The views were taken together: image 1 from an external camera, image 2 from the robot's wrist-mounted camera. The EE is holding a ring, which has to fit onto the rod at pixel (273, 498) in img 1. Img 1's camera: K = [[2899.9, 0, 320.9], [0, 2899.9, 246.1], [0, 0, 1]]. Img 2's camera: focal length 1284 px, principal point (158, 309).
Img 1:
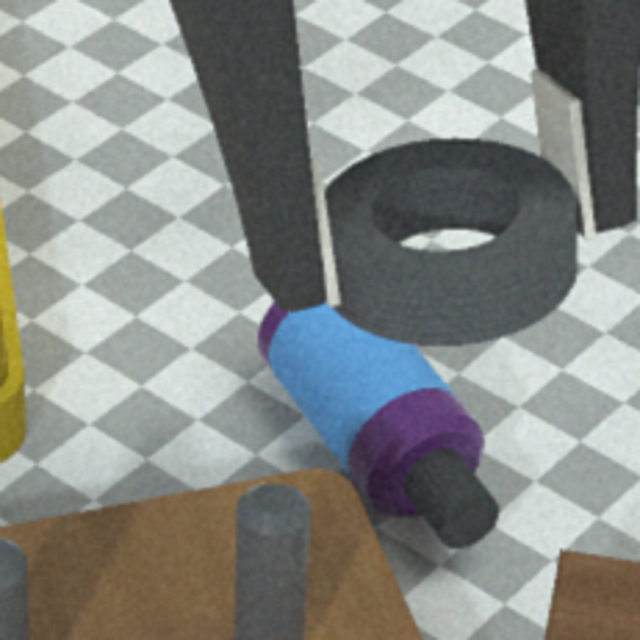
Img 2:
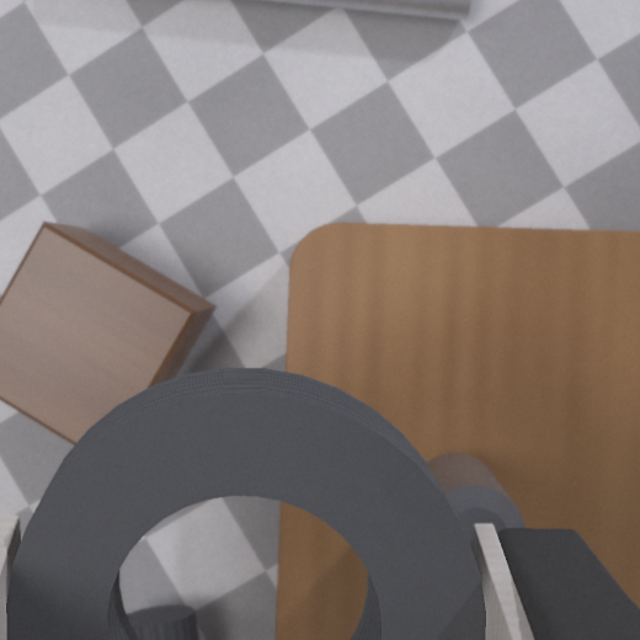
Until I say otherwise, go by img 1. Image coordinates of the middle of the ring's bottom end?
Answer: (449, 271)
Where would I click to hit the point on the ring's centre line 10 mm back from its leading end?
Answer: (445, 207)
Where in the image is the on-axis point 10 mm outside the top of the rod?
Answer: (275, 445)
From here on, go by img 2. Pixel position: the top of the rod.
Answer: (477, 537)
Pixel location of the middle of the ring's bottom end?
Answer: (243, 578)
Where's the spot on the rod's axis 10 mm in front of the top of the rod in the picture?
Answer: (488, 558)
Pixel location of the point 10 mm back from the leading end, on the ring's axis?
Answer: (243, 628)
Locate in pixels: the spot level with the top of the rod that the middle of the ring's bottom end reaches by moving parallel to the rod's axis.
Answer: (271, 493)
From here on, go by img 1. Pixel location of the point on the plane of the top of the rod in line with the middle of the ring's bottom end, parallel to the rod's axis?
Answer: (431, 486)
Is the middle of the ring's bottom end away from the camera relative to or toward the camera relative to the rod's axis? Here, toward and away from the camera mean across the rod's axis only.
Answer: away
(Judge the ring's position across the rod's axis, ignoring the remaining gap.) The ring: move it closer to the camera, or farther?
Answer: Closer
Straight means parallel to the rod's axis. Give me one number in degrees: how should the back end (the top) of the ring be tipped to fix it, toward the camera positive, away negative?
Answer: +4.5°
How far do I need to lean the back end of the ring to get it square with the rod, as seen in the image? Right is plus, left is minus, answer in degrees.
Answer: 6.7°
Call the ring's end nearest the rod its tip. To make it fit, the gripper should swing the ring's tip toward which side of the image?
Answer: Left
